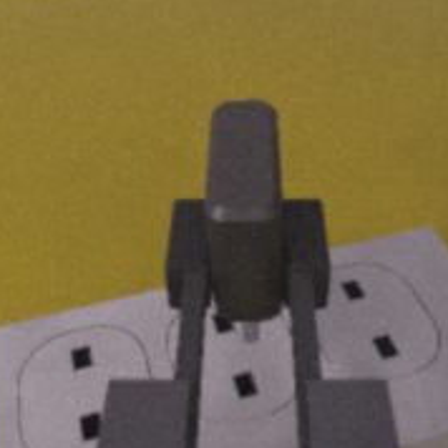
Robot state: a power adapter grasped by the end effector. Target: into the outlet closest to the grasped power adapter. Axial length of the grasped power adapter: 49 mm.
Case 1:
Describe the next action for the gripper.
Roll the power adapter 17° counterclockwise, as seen from its upper end. Shift the power adapter 5 mm left and 4 mm towards the camera. Then guide it straight in.
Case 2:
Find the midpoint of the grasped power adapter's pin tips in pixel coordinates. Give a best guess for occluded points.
[251, 300]
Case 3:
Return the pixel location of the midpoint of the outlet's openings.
[233, 352]
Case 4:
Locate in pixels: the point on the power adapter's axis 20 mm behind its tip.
[248, 246]
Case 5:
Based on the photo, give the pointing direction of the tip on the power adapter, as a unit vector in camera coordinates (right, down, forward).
[0.04, 0.76, 0.65]
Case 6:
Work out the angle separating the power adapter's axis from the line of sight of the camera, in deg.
41°
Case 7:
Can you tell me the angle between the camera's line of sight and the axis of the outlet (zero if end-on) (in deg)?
37°
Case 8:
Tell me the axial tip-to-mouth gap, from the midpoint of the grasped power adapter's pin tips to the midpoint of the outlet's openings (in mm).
16 mm
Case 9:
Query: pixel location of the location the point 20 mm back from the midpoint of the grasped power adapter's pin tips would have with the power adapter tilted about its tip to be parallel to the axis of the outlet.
[249, 245]
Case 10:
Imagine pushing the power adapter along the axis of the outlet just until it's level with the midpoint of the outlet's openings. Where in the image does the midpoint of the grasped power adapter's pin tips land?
[252, 340]
